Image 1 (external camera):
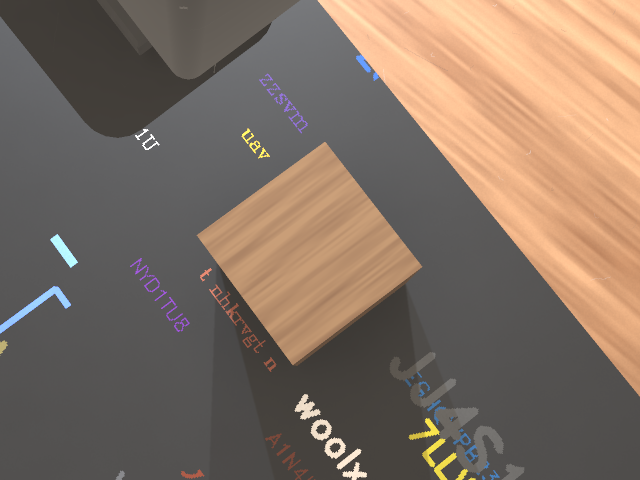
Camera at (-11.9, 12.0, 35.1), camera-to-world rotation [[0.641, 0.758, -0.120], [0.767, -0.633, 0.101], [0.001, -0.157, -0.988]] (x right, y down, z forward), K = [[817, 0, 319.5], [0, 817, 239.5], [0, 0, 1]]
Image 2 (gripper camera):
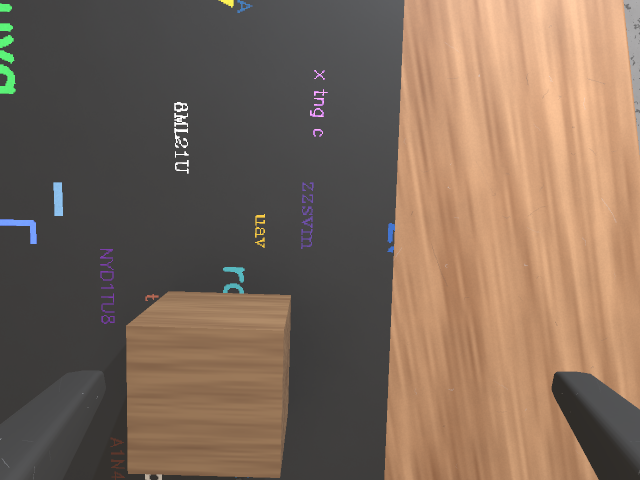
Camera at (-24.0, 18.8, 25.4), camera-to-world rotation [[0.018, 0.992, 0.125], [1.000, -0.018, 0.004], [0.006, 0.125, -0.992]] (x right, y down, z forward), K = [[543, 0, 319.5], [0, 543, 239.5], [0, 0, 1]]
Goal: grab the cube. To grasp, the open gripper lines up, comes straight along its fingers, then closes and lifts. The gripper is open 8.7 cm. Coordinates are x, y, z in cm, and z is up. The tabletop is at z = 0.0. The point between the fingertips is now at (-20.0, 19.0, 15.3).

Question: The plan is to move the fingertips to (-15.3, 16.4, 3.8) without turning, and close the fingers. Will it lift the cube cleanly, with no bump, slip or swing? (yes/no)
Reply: no
